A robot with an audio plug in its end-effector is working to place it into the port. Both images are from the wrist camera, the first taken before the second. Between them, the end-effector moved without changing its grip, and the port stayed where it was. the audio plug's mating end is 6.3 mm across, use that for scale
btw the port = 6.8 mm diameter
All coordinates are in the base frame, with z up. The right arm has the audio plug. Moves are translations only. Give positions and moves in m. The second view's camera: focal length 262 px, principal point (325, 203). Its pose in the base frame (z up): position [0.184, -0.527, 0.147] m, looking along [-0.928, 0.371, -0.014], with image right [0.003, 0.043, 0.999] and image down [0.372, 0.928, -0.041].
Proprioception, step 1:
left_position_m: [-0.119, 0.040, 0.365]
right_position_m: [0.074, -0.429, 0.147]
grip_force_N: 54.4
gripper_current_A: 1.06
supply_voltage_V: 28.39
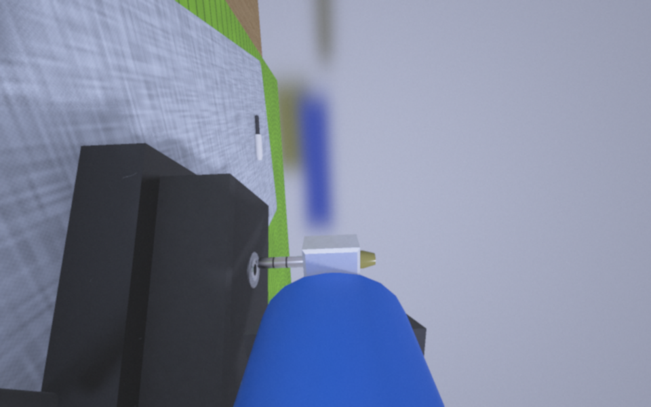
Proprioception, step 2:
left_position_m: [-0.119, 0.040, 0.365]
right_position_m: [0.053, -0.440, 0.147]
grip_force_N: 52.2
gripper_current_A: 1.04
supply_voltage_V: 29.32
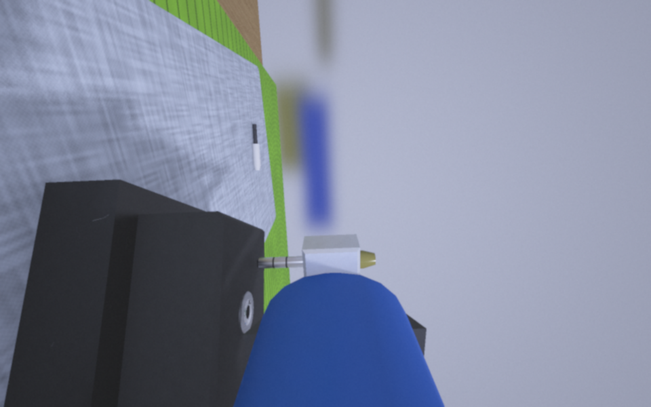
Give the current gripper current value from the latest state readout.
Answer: 1.04 A

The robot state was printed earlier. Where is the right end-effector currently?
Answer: [0.053, -0.440, 0.147]

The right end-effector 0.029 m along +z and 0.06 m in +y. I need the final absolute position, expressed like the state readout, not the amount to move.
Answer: [0.053, -0.380, 0.176]
